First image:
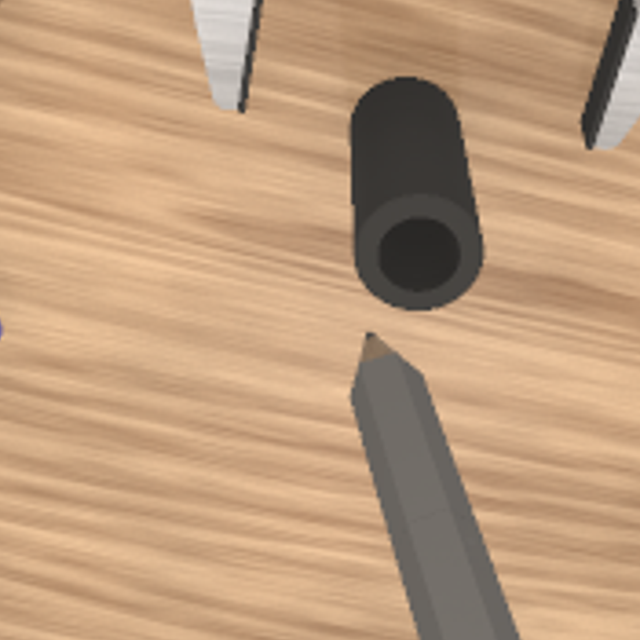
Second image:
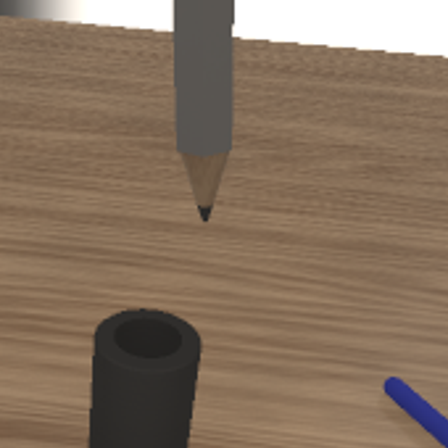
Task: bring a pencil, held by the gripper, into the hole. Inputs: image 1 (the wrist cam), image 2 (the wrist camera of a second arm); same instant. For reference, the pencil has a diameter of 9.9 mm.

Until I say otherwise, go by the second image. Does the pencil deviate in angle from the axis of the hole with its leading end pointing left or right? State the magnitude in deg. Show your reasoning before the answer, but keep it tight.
Leading end at (205, 220)
30 mm back along its center line: (203, 39)
If it were straight, that would be at (228, 38)
The difference has a component of 24.5 px left
At about 6.85 px/mm, that's 24.5 / 6.85 = 3.6 mm
Its tail end leans asin(3.6 / 30) = 7° that way, so its leading end points right
Final answer: 7° right
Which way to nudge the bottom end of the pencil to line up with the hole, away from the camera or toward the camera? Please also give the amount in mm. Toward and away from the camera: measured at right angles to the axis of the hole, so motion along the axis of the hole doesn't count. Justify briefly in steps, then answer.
The second image: leading end at (205, 220), hole at (148, 337)
The first image: leading end at (369, 334), hole at (419, 255)
Let g be the gap along the axis, d the offset away from the second image's camera, and s the offset to the right in the second image
s ≈ 7.6 mm
In the second image it looks 20.2 mm out along the axis: 0.82 g + 0.58 d - 0.02 s = 20.2
In the first image it looks 10.0 mm out along the axis: 0.45 g + 0.83 d - 0.32 s = 10.0
Solving: g = 23.1 mm, d = 2.5 mm
Final answer: 2.5 mm toward
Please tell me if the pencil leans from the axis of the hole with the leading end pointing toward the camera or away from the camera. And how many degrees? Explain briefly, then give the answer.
If it were straight, the pencil would be seen about 64° from end-on
It's seen about 62° from end-on
Its tail end leans 64 - 62 = 2° toward the camera, so its leading end points away from the camera
Final answer: 2° away
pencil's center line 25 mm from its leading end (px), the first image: (400, 431)
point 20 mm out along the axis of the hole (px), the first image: (426, 320)
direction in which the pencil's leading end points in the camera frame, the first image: [-0.24, -0.44, 0.86]
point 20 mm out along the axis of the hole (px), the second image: (157, 239)
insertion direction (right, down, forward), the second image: [-0.07, 0.87, 0.49]
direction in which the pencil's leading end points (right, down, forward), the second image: [0.06, 0.85, 0.52]
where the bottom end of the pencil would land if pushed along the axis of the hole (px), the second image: (190, 335)
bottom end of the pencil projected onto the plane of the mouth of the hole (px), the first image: (365, 257)
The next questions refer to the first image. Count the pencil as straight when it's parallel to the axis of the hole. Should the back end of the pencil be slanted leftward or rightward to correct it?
It should be slanted leftward.
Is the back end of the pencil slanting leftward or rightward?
It slants rightward.
